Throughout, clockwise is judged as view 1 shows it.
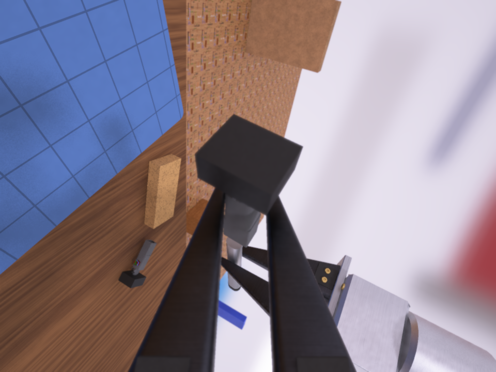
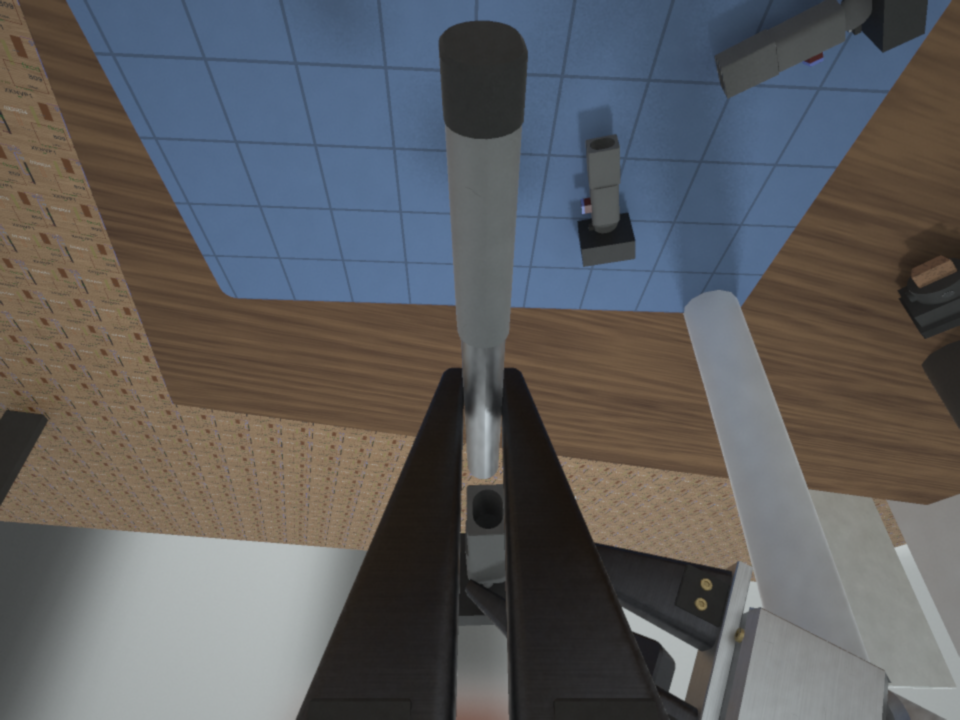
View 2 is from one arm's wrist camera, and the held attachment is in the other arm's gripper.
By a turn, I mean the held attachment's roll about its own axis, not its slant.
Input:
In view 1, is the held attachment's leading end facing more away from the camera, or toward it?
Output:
Away
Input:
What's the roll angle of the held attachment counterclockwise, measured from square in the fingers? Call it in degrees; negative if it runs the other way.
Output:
-30
